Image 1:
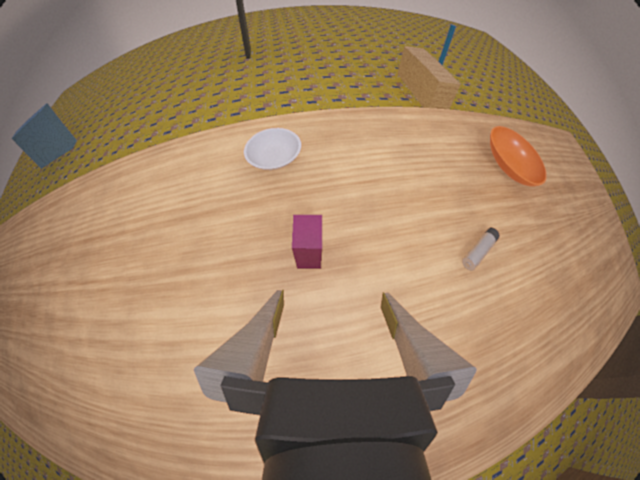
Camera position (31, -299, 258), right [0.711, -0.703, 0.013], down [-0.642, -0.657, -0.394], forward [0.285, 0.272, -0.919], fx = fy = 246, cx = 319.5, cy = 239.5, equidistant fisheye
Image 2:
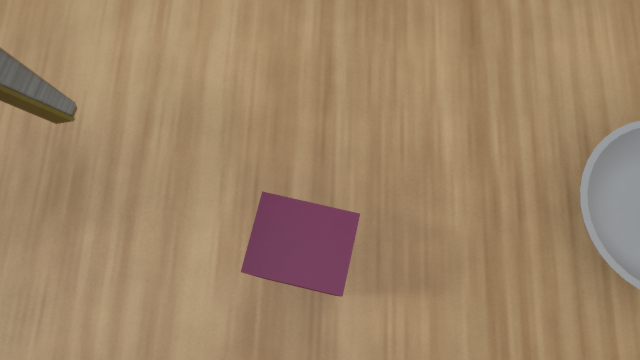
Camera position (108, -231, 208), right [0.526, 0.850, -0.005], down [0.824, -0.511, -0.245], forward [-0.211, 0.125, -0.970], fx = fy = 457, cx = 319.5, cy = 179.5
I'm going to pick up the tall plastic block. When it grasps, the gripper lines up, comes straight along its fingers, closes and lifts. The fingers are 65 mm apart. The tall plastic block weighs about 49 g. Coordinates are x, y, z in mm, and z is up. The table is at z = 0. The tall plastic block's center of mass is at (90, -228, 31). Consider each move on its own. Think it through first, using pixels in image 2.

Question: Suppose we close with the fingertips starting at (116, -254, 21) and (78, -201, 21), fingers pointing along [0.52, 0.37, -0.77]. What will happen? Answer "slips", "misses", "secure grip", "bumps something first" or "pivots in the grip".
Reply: Open fingertips: (281, 346) and (344, 195)
Their height above the table: 21 mm
Way in: clear.
The fingers overlap it by 44 mm from their tips.
Width at the pads: 28 mm
Once gripped, the pads press on it head-on.
Weight: about 49 g
Center of mass: (304, 251)
The pads can hold that.
Answer: secure grip

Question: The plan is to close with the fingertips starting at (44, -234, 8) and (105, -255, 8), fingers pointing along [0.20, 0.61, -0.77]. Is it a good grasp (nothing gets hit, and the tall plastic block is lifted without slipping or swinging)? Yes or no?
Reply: Open fingertips: (241, 175) and (270, 321)
Their height above the table: 8 mm
Way in: clear.
The fingers overlap it by 6 mm from their tips.
They meet a corner or a slope.
That's too steep for friction to hold.
Answer: No
